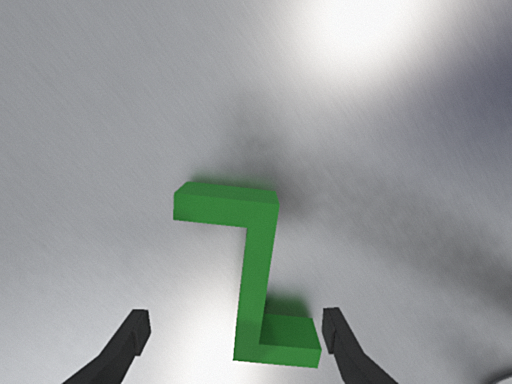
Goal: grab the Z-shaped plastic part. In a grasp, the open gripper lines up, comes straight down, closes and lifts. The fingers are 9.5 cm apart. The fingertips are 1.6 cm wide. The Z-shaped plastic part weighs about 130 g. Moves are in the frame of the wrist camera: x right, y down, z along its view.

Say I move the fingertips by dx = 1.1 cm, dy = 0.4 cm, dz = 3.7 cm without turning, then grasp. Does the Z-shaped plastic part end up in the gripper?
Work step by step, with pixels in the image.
Open fingertips: (188, 299) and (323, 298)
Their height above the table: 3.8 cm
Way in: clear.
Between the pads: nothing. They close 0.5 cm short of it.
Answer: No

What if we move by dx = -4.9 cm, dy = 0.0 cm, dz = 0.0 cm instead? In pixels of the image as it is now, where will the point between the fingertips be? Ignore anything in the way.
(148, 320)

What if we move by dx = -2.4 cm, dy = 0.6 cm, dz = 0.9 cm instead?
(197, 321)
